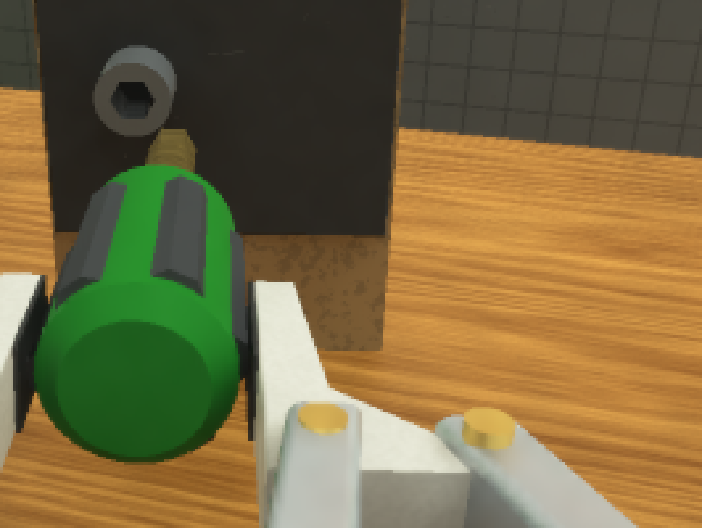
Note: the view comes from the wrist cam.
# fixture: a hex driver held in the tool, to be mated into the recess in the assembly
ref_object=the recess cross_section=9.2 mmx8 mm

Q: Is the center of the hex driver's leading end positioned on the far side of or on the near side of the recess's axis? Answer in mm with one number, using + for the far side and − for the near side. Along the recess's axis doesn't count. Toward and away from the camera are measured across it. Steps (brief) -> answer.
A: Tip at (173, 147), recess at (132, 100)
Gap along the axis ≈ 11.2 mm
Pushed straight in, it lands at (177, 126)
Its miss has a component of 12.8 px to the far side
Scale that way ≈ 4.61 px/mm
Offset = 12.8 / 4.61 = 2.8 mm
=> 2.8

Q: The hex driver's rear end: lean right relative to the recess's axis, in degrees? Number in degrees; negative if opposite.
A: 1

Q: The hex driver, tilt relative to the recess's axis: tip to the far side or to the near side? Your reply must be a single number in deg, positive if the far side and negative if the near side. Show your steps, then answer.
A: Tip at (173, 147)
50 mm back along its center line: (157, 248)
If it were straight, that would be at (145, 276)
The difference has a component of 29.8 px to the near side
At about 5.94 px/mm, that's 29.8 / 5.94 = 5.0 mm
Its rear end leans asin(5.0 / 50) = 6° that way, so its tip points to the far side
=> 6
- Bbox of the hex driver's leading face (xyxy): [154, 130, 191, 164]
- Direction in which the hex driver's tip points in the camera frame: [0.01, -0.34, 0.94]
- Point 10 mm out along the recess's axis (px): (126, 117)
